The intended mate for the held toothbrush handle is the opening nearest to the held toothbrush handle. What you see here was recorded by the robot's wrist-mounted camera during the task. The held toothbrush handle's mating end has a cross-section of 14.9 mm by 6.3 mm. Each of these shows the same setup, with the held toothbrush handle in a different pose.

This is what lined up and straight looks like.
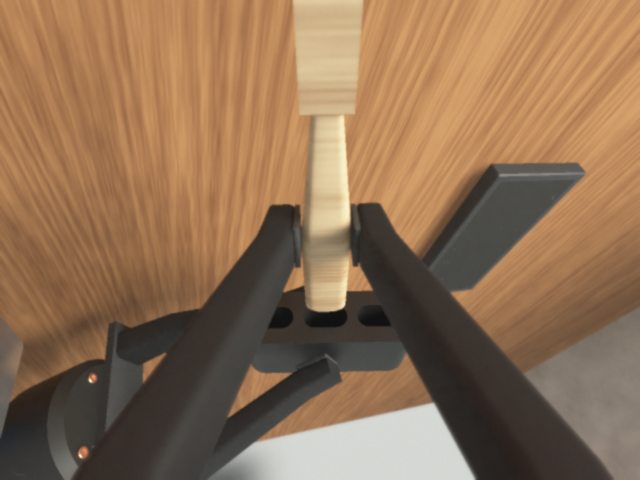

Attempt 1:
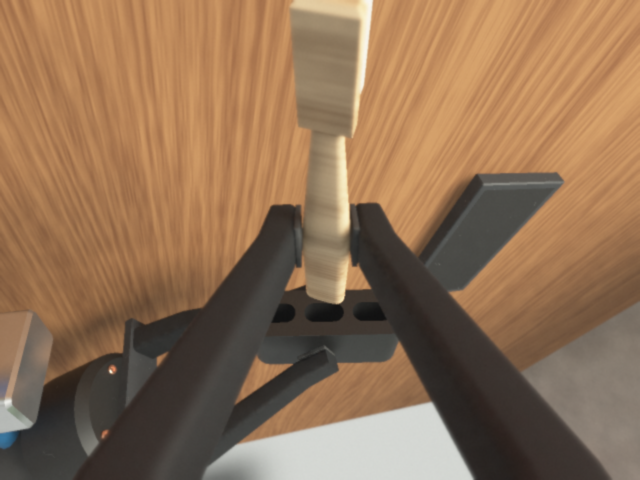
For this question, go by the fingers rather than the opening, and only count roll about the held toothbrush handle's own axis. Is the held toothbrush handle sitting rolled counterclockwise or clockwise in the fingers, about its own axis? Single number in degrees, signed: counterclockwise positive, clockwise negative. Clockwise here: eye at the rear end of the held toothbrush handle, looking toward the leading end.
-17
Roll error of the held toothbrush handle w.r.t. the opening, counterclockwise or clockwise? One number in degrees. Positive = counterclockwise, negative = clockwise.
-17
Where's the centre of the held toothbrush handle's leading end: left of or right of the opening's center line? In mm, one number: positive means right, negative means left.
0
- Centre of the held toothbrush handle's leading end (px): (325, 296)
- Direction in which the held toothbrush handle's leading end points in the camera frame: [0.01, 0.49, 0.87]

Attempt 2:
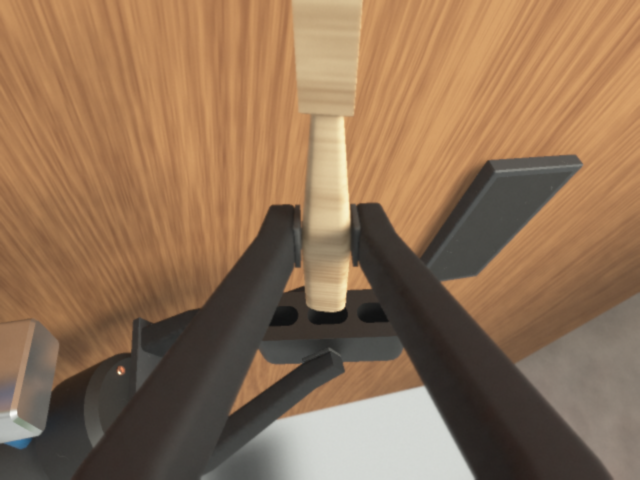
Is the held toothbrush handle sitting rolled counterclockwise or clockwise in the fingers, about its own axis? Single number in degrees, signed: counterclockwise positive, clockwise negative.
-7
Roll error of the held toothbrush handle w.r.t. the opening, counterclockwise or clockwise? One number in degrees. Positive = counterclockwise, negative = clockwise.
-7
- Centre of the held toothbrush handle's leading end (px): (325, 306)
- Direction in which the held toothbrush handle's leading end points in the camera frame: [0.01, 0.57, 0.82]
